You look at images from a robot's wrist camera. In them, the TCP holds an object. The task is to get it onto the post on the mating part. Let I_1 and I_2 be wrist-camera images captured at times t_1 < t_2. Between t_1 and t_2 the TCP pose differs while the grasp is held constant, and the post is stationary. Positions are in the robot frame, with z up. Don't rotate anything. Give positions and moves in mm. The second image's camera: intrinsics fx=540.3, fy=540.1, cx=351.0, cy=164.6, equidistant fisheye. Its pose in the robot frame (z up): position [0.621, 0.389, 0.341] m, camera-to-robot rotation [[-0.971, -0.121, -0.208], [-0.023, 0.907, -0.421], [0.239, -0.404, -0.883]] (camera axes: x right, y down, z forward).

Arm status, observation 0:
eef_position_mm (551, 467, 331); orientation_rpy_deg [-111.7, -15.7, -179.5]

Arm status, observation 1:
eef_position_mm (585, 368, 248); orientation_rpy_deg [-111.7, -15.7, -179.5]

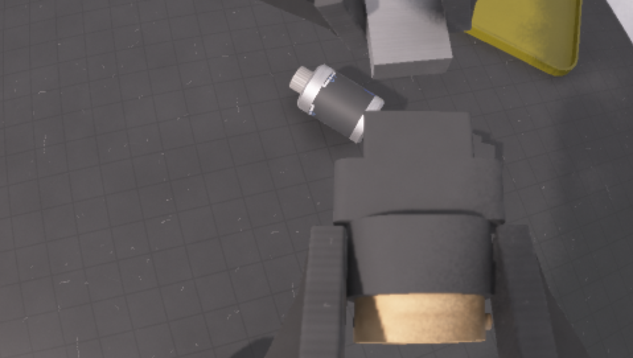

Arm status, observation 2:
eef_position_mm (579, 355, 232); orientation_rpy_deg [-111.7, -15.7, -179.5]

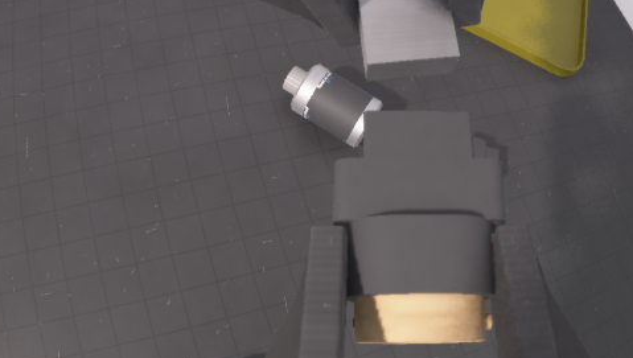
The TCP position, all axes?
(579, 355, 232)

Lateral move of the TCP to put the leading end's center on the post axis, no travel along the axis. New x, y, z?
(581, 357, 239)
